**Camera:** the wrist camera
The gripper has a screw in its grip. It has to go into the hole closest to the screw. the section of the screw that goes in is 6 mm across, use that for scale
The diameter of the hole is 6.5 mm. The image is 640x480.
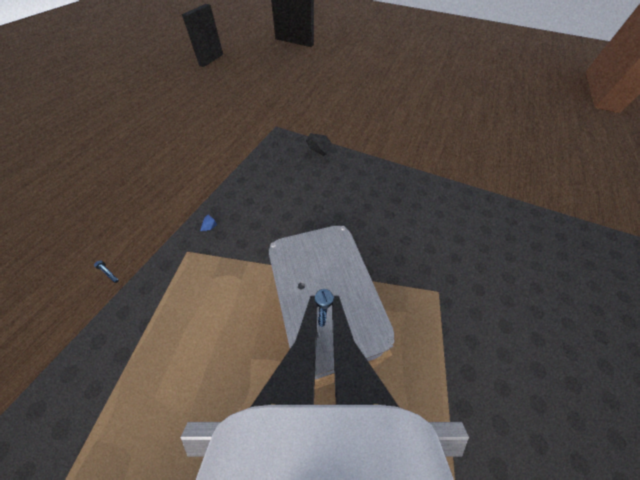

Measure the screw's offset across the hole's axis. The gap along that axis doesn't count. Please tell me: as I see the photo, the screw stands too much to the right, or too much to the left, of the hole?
Too much to the right
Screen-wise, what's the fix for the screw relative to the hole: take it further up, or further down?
Take it further down on the screen.
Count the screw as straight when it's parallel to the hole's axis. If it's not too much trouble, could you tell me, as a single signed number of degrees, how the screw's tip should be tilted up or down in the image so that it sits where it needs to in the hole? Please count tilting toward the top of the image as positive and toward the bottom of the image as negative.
+6°
